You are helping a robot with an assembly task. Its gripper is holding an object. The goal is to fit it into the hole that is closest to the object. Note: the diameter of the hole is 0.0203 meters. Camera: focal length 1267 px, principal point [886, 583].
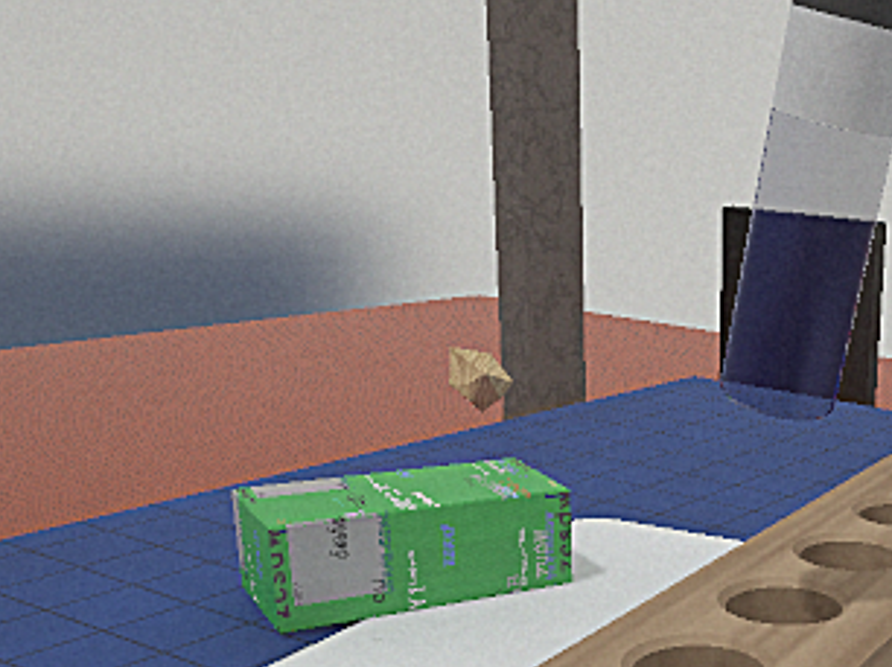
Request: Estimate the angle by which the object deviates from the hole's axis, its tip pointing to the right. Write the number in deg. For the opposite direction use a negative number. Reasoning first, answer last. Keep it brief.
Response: Tip at [776, 401]
50 mm back along its center line: [842, 79]
If it were straight, that would be at [787, 70]
The difference has a component of 55.3 px to the right
At about 6.79 px/mm, that's 55.3 / 6.79 = 8.1 mm
Its back end leans asin(8.1 / 50) = 9° that way, so its tip points to the left
Final answer: -9
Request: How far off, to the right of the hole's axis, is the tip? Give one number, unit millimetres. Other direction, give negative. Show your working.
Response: Tip at [776, 401], hole at [784, 599]
Gap along the axis ≈ 35.0 mm
Pushed straight in, it lands at [769, 602]
Its miss has a component of 15.0 px to the left
Scale that way ≈ 5.82 px/mm
Offset = 15.0 / 5.82 = 2.6 mm
Final answer: -2.6
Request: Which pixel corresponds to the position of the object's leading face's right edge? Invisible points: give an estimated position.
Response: [826, 412]
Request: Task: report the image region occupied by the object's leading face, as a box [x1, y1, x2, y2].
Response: [725, 383, 826, 420]
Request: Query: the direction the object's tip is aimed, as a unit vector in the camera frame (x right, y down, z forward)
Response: [-0.23, 0.89, 0.40]
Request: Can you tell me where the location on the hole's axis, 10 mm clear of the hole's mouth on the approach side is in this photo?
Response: [786, 545]
